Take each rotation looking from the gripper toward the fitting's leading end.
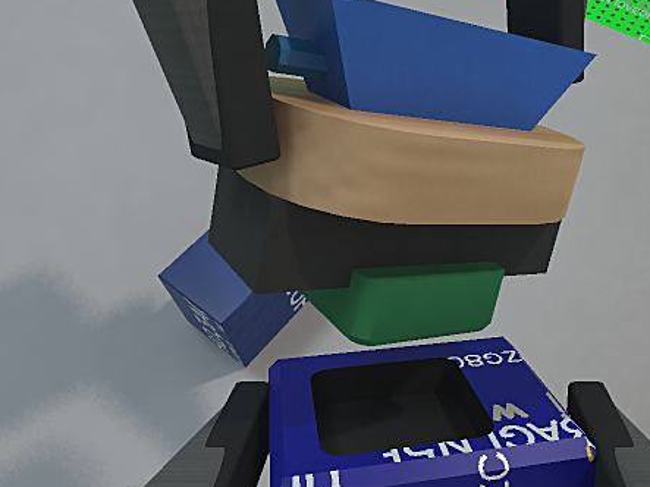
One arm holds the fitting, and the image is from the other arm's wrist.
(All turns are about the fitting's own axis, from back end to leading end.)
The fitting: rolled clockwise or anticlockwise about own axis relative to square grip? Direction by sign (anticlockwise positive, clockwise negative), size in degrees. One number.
-6
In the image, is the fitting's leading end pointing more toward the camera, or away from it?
away
